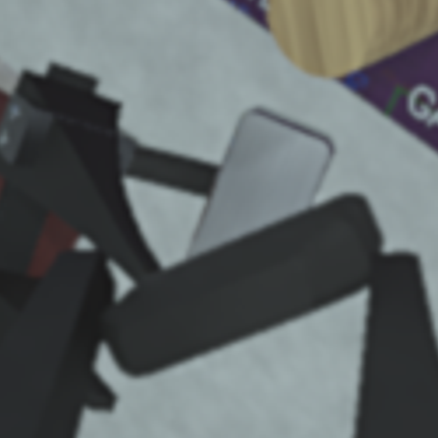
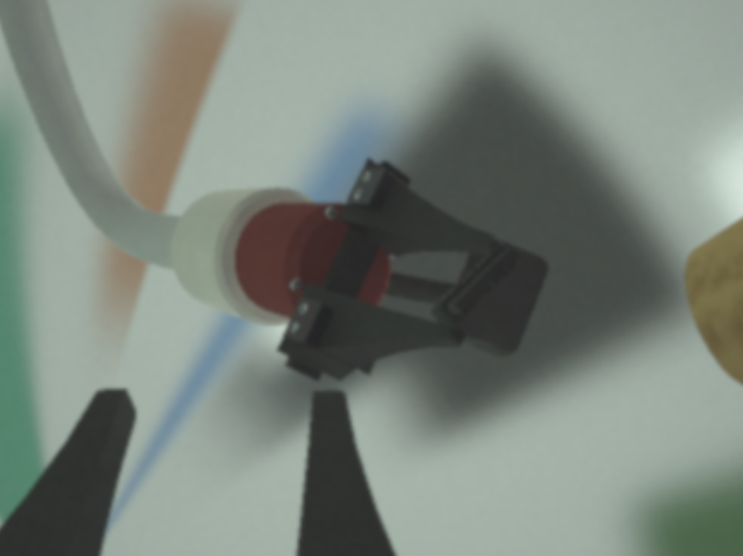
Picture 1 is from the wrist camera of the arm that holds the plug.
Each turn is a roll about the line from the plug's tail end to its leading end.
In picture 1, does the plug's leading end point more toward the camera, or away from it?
Away

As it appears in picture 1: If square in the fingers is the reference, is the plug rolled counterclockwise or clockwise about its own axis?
Counterclockwise

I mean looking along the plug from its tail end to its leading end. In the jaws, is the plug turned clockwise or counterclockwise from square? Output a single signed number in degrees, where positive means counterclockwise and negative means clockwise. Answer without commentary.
22.2
